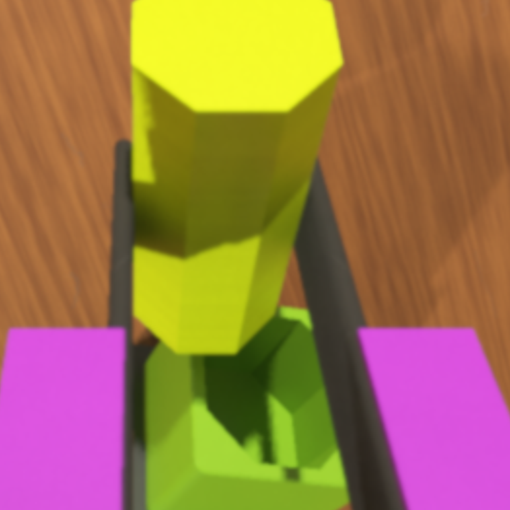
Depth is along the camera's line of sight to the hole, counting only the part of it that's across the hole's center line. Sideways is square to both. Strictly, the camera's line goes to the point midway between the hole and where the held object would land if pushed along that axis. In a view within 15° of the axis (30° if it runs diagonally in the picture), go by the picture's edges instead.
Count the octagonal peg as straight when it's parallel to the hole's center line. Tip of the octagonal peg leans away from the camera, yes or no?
Yes
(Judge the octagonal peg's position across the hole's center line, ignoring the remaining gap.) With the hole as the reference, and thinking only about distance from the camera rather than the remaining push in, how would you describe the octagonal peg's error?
Further from the camera than the target
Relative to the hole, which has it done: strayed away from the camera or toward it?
away
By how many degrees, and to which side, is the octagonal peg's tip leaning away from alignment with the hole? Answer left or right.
12 degrees, right
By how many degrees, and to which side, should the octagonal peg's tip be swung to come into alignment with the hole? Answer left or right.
12 degrees, left
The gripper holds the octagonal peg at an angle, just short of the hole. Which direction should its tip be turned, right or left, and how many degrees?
Left, 12 degrees
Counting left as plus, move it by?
-21 mm
